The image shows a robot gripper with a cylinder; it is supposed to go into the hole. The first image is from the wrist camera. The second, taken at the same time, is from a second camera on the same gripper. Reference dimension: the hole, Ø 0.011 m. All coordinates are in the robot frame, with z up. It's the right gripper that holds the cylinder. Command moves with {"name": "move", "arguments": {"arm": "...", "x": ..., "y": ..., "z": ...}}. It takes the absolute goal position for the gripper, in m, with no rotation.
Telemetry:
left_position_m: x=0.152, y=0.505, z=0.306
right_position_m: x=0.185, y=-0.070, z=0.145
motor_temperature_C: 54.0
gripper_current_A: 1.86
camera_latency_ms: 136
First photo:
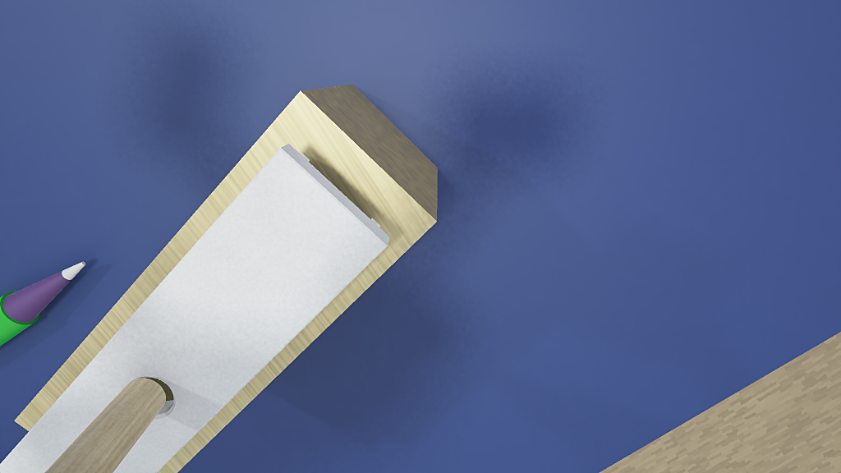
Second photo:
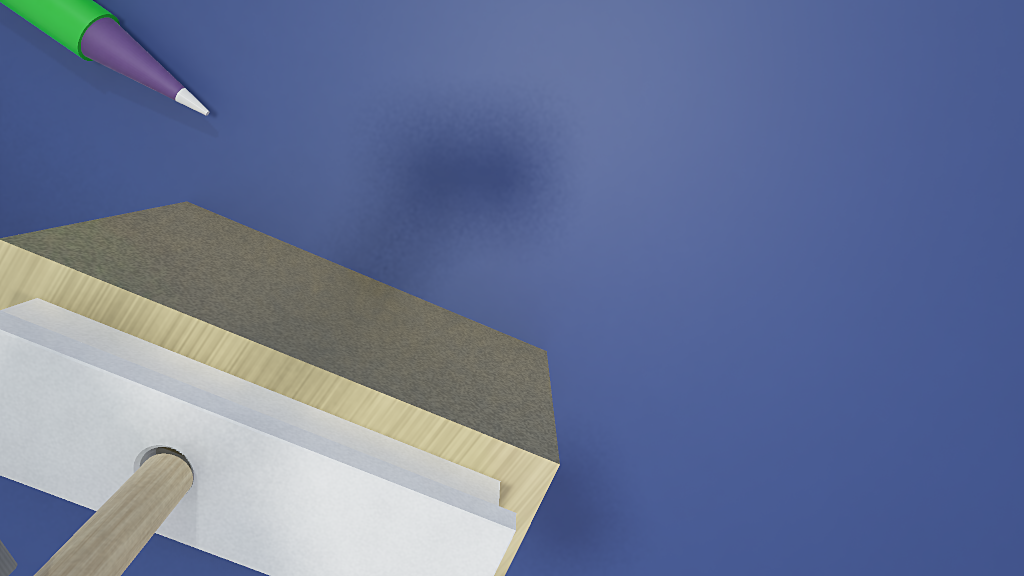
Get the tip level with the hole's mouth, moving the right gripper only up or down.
{"name": "move", "arguments": {"arm": "right", "x": 0.185, "y": -0.070, "z": 0.144}}
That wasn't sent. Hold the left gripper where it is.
{"name": "move", "arguments": {"arm": "left", "x": 0.152, "y": 0.505, "z": 0.306}}
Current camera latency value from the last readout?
136 ms
